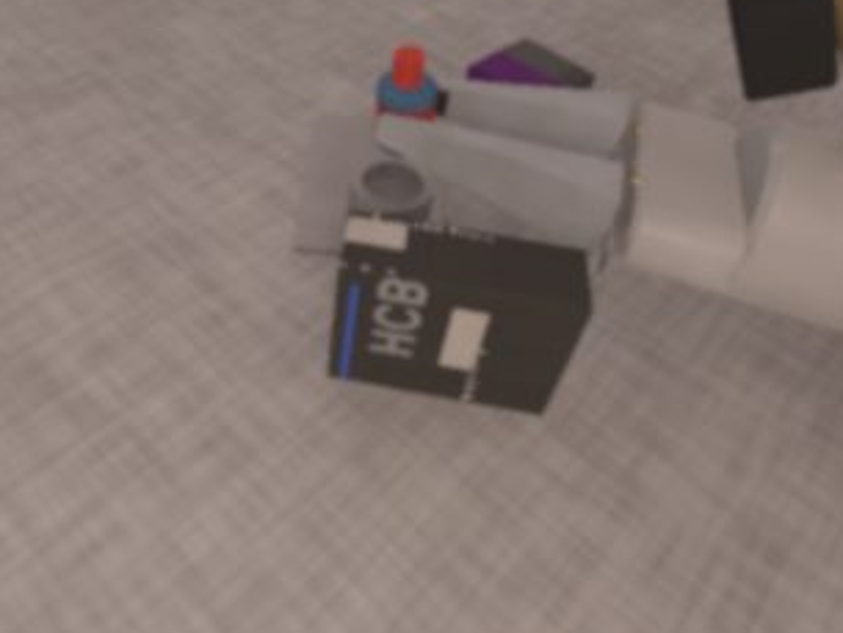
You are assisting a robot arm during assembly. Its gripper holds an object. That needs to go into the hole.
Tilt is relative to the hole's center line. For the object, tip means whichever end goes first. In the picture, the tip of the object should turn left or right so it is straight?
left

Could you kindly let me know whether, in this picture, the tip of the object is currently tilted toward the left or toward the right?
The tip is tilted toward the right.

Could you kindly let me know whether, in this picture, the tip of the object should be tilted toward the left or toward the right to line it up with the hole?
The tip should be tilted toward the left.
